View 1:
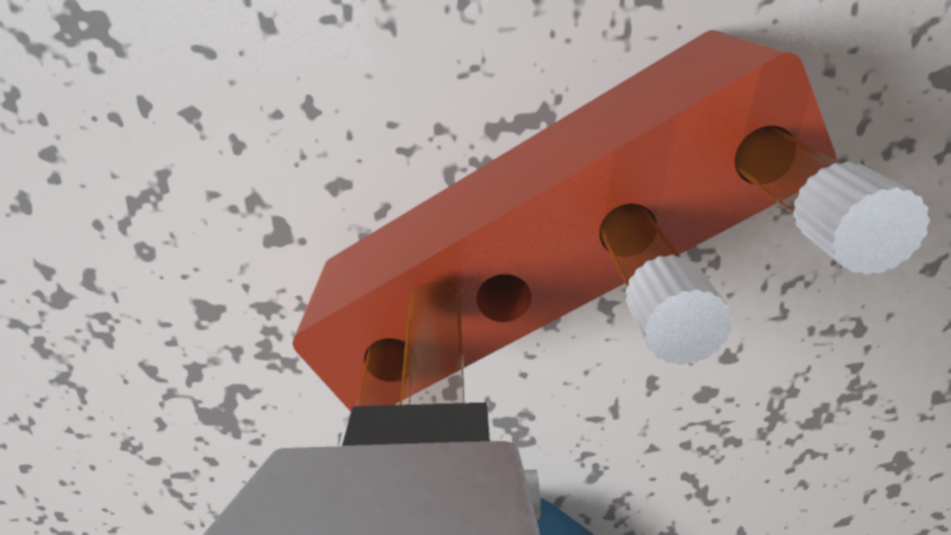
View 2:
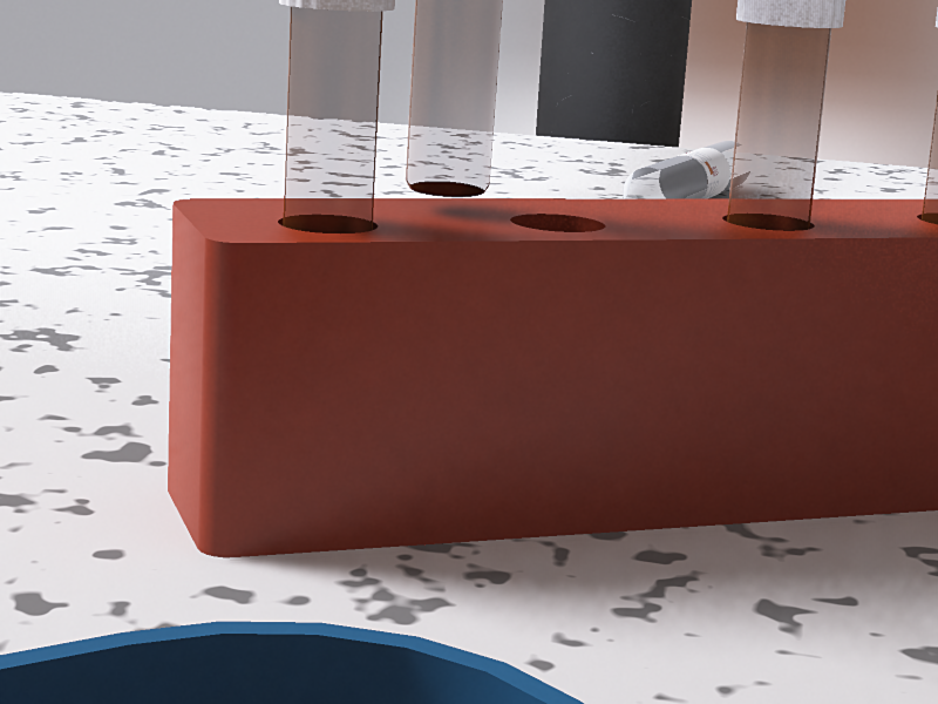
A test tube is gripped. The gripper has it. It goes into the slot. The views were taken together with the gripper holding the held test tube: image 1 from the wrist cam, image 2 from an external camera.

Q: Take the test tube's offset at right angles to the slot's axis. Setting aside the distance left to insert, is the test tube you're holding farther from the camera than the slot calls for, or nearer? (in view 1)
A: Nearer

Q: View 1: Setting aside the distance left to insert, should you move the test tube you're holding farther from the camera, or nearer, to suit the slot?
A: Farther

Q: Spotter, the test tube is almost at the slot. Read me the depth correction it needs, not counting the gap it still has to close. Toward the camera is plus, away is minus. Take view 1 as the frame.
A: -1.6 mm

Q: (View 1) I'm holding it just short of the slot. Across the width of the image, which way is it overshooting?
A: To the left.

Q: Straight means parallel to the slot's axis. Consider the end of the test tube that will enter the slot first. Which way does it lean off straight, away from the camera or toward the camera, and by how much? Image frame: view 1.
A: Toward the camera, 2.3°

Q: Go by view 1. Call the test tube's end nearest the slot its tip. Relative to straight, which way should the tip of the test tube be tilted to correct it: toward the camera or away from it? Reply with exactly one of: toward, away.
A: away

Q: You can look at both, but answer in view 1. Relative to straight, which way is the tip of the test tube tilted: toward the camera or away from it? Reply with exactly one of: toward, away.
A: toward
